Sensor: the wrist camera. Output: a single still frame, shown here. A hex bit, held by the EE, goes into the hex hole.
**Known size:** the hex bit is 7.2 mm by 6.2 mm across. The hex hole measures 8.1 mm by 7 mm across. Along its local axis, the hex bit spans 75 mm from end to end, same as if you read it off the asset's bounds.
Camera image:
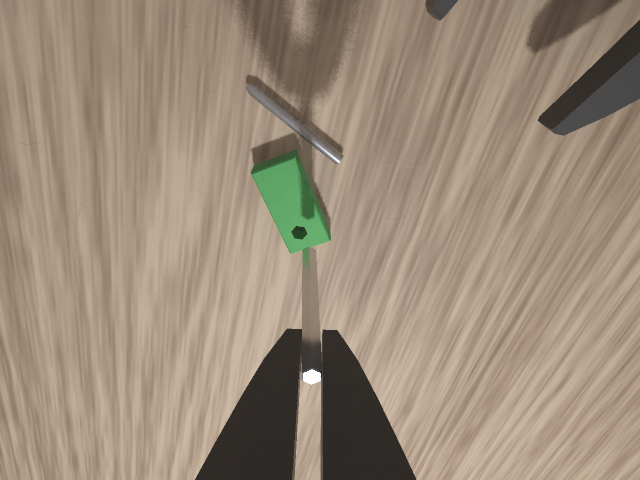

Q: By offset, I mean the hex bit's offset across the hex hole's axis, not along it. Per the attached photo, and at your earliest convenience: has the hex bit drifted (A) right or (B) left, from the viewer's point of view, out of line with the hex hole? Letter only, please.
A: A
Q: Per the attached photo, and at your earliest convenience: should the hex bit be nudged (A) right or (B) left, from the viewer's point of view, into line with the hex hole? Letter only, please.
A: B
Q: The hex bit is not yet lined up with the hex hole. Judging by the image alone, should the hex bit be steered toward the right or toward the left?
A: Toward the left
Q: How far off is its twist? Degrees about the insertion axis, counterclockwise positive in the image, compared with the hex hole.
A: -23
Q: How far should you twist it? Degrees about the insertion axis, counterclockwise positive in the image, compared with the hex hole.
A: +23
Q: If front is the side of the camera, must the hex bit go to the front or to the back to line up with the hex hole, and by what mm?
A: To the front, 1.1 mm.
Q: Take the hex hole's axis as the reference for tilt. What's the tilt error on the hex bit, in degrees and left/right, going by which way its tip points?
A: 2° left
